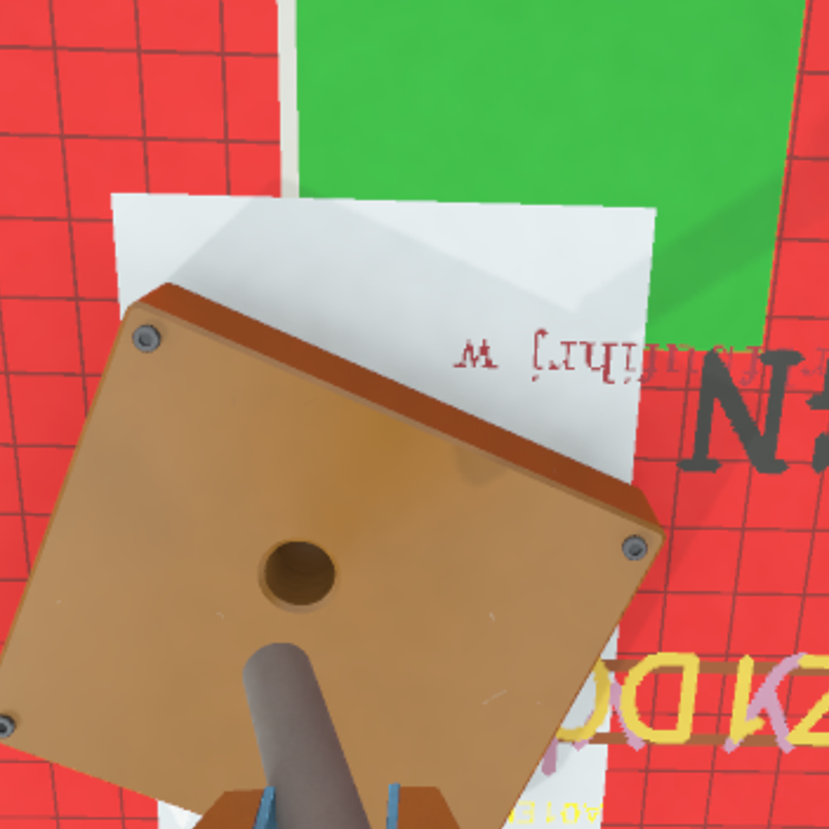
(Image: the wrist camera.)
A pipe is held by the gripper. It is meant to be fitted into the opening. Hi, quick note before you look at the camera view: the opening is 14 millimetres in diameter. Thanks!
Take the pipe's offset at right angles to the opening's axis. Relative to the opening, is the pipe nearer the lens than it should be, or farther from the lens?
Farther
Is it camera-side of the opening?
No.
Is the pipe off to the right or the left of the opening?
It's off to the right.
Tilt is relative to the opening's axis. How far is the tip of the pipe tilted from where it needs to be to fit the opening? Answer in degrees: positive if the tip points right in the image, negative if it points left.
-16°
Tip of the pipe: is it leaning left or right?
Left.
